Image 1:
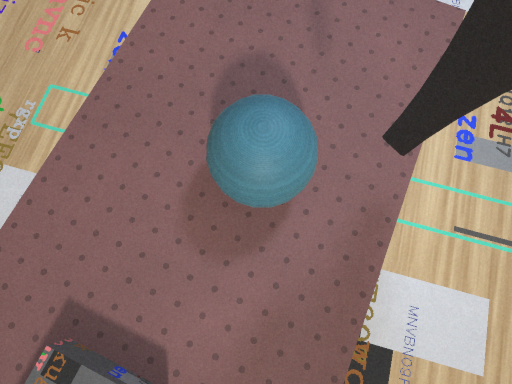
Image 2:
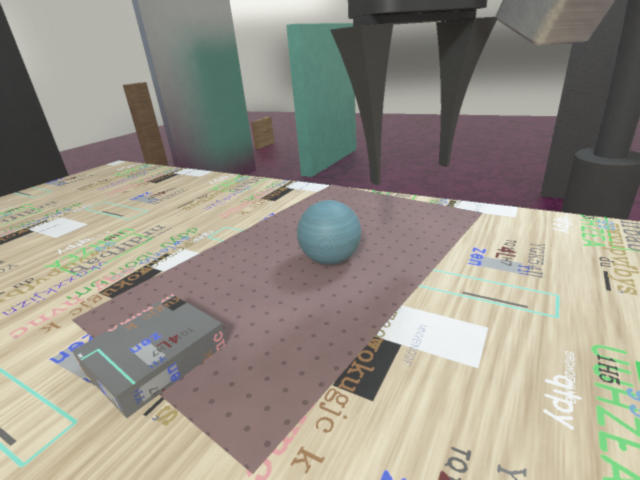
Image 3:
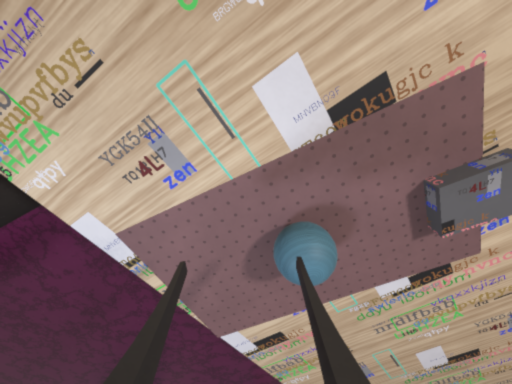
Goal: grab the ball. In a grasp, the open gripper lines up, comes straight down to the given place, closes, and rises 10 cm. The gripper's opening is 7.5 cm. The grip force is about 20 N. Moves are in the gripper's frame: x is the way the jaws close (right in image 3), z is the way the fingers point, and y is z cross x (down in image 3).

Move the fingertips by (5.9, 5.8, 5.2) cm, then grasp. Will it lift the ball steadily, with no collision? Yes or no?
Yes

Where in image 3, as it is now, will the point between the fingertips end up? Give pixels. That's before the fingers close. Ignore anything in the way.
(303, 265)

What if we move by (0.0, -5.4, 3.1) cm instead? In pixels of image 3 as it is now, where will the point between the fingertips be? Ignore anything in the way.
(238, 173)

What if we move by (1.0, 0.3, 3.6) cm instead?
(255, 233)
